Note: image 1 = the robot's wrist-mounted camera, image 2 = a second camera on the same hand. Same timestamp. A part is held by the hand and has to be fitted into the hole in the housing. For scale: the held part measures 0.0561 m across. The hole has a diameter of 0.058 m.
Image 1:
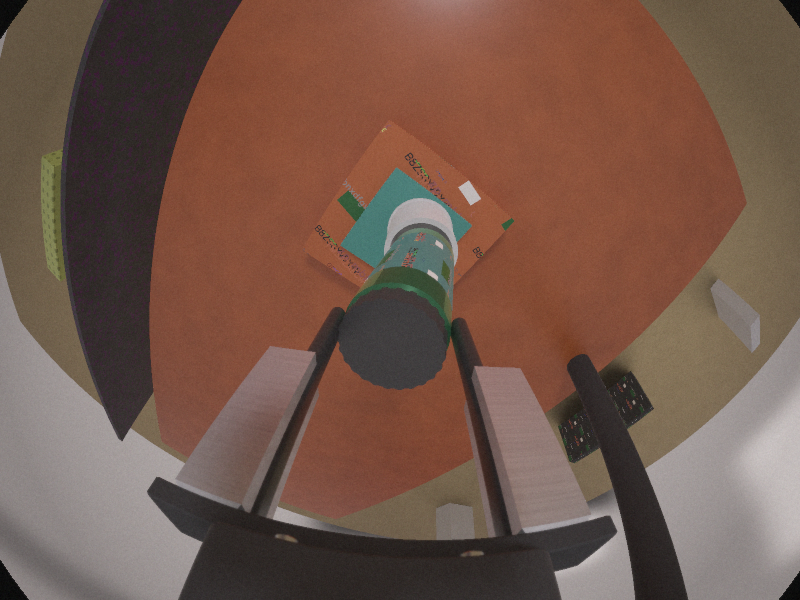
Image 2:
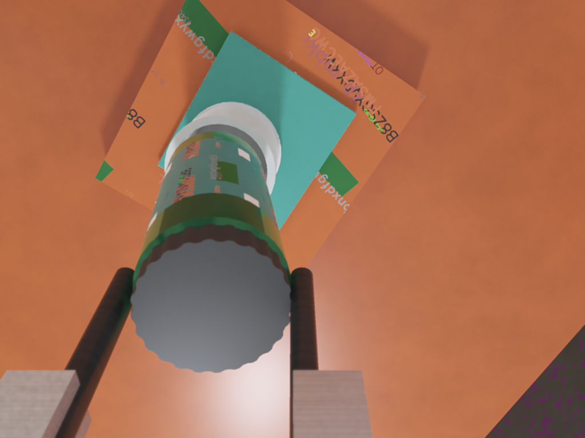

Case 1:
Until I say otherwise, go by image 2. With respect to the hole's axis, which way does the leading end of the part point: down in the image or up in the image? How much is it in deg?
Up, 5.5 deg
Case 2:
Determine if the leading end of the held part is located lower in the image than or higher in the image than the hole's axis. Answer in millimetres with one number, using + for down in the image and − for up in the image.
0.3
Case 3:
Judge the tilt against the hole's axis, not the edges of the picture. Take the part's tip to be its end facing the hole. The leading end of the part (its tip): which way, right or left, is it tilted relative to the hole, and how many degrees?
Left, 8.0°
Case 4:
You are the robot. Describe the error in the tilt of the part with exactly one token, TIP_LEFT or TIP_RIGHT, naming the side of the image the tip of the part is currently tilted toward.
TIP_LEFT
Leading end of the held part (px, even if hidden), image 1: (422, 258)
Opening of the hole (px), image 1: (421, 253)
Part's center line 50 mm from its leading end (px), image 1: (414, 280)
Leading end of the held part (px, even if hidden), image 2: (215, 177)
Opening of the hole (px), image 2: (220, 171)
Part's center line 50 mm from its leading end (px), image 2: (215, 211)
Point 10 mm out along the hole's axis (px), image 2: (217, 175)
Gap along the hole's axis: 13.0 mm
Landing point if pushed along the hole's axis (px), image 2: (219, 172)
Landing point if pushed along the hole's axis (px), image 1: (421, 252)
